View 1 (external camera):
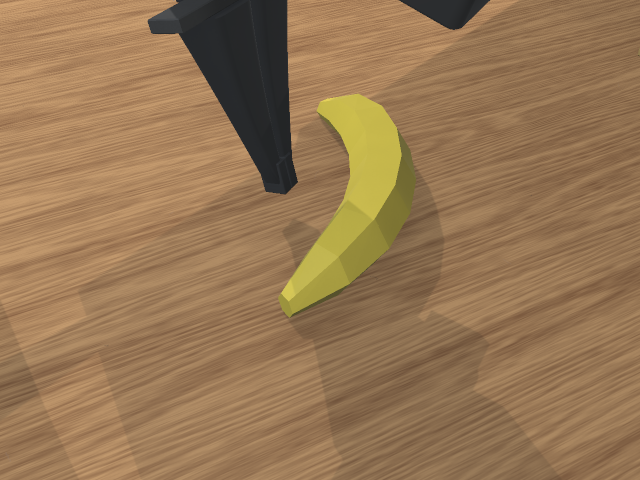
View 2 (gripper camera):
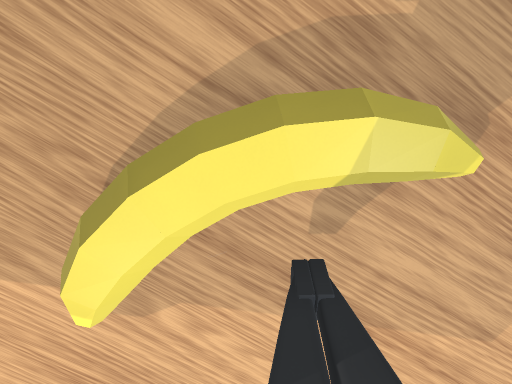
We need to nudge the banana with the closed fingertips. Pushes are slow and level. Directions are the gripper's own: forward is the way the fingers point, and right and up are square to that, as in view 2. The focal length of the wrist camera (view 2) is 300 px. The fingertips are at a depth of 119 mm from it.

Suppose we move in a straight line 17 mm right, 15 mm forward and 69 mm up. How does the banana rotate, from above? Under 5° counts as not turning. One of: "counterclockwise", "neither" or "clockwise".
counterclockwise

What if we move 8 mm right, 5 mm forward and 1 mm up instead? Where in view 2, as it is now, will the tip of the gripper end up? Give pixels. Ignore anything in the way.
[323, 260]

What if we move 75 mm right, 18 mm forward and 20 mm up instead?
[483, 199]
